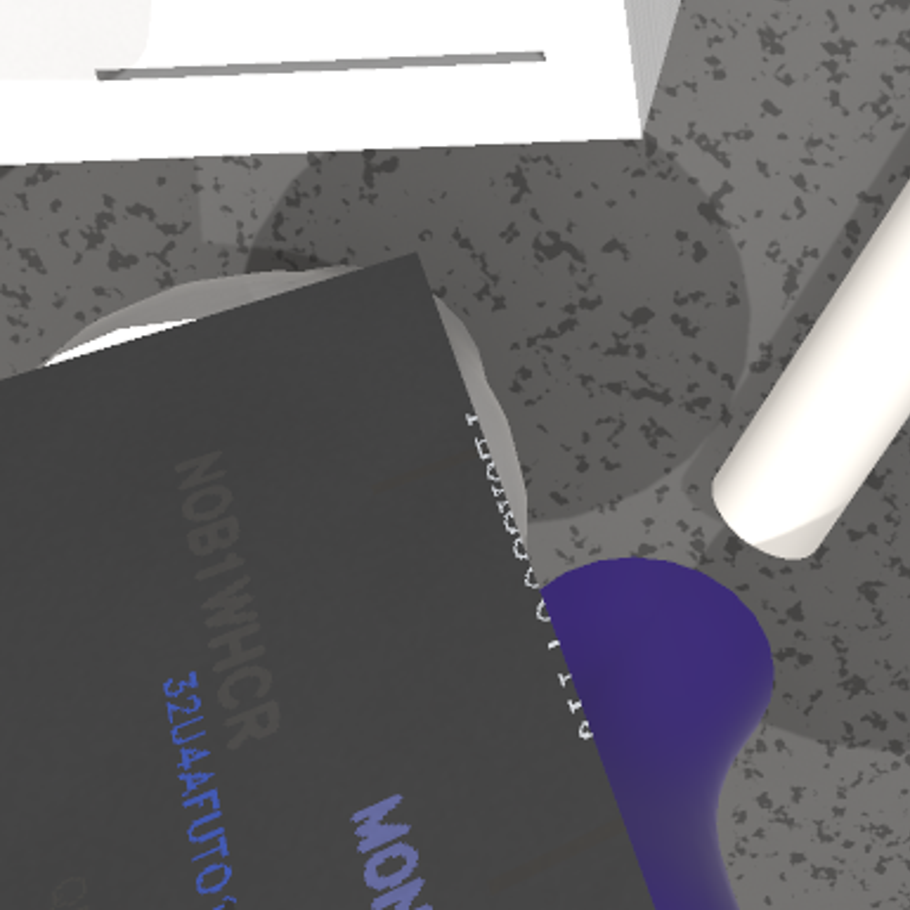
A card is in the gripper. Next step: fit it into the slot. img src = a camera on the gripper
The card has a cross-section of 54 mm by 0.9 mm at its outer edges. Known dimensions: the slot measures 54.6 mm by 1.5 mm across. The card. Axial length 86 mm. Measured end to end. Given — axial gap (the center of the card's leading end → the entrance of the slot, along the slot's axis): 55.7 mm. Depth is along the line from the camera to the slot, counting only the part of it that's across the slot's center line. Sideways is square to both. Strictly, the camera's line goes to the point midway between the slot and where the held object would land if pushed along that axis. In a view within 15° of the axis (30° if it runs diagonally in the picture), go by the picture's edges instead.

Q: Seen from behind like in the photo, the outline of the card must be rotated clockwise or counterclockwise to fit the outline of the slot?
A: counterclockwise
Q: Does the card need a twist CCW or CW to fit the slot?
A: It needs a 3° twist CCW.
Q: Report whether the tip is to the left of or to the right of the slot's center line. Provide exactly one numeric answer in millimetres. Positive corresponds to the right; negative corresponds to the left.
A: 0.1
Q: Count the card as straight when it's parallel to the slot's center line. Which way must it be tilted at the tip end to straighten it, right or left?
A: right
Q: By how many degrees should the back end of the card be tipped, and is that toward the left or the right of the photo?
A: 33°, toward the left.
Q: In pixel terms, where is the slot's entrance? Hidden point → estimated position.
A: (319, 65)
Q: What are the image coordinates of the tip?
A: (98, 351)
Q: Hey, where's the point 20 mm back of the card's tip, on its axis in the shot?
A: (130, 552)
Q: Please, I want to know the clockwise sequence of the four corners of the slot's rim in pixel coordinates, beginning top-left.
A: (101, 69), (537, 50), (539, 61), (105, 80)
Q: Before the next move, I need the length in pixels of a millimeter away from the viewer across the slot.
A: 7.2
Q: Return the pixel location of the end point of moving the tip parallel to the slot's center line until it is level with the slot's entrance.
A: (321, 65)
